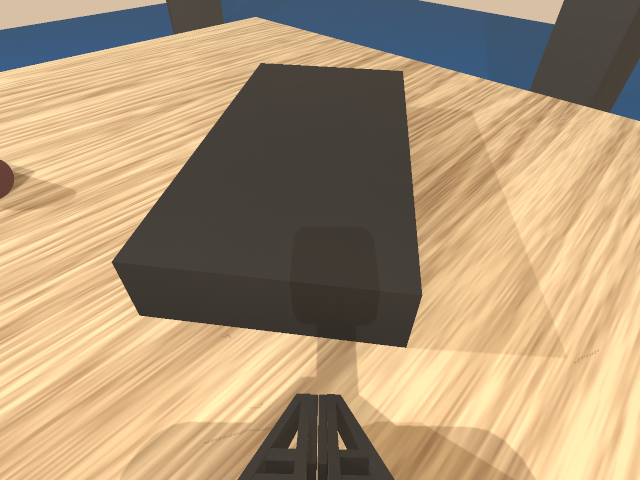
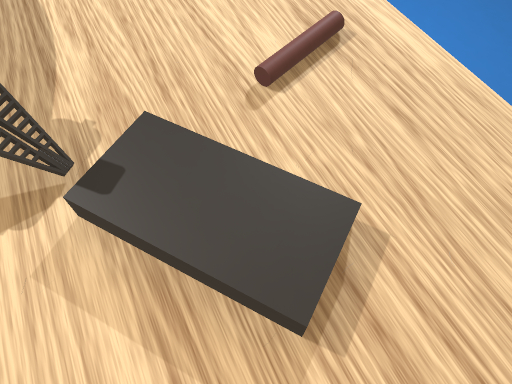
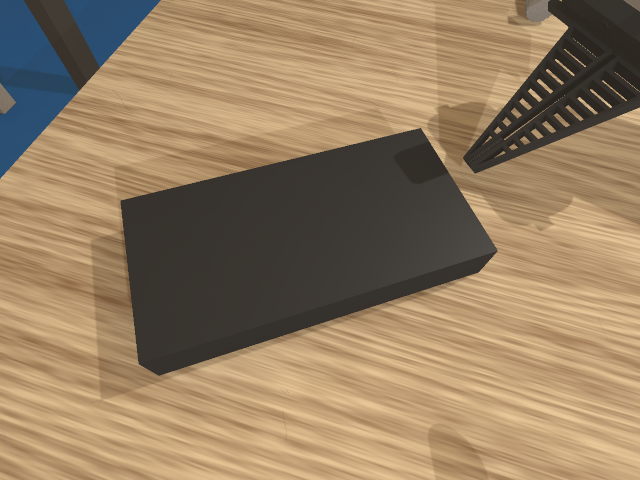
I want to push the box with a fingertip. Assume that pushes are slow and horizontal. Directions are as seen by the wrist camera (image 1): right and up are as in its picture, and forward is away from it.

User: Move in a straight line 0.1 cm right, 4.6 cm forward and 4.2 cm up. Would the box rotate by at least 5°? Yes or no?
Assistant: No

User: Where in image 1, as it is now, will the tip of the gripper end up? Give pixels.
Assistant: (321, 262)

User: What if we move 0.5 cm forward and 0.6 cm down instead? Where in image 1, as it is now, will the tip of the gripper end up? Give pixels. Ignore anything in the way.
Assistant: (318, 418)

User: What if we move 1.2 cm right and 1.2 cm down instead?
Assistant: (356, 443)

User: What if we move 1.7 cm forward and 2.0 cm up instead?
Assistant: (318, 328)

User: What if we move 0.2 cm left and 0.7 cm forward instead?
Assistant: (313, 396)
